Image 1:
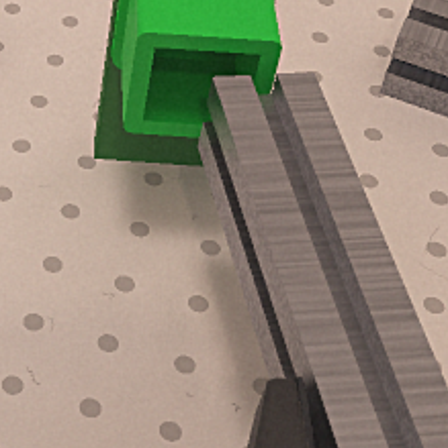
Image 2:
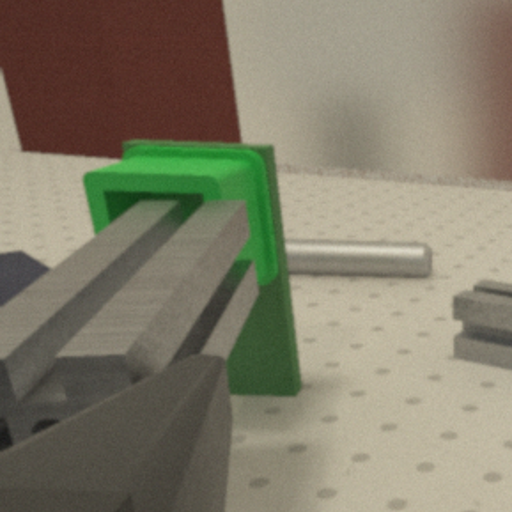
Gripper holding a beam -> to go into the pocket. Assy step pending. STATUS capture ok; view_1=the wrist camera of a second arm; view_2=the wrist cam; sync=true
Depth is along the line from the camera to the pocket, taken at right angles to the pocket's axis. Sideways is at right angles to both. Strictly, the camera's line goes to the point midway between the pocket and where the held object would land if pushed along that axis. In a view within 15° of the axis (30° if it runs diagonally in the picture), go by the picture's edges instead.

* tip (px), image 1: x=254, y=110
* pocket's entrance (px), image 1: x=200, y=88
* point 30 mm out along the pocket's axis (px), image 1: x=211, y=201
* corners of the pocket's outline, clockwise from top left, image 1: x=154, y=47, x=260, y=54, x=243, y=128, x=142, y=120
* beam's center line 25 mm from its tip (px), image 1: x=290, y=208
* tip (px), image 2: x=202, y=248
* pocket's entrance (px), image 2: x=161, y=240
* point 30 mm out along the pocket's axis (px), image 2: x=88, y=280
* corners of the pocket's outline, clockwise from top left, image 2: x=102, y=190, x=202, y=193, x=217, y=288, x=123, y=285
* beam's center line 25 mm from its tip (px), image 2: x=171, y=286
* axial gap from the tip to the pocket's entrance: 4.9 mm
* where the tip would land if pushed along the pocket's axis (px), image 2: x=211, y=242
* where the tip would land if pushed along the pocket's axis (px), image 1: x=252, y=92
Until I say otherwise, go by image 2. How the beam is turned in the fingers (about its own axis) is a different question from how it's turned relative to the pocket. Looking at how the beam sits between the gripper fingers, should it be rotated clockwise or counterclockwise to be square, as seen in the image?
Clockwise
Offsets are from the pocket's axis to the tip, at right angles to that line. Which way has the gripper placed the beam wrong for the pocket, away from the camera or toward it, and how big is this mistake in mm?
Toward the camera, 8.9 mm.
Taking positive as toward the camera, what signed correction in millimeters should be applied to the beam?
-8.9 mm
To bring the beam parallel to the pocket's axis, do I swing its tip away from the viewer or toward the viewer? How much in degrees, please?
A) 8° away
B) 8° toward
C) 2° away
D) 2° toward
B
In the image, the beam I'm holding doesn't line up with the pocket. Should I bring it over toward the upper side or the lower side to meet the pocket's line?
upper
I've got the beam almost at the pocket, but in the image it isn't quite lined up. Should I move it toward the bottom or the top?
top
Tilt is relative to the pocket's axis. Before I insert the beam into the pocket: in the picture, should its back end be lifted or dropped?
Lifted
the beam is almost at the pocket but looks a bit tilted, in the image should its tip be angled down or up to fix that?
its tip should be angled down.
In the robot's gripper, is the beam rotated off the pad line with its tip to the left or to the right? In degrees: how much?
10° left
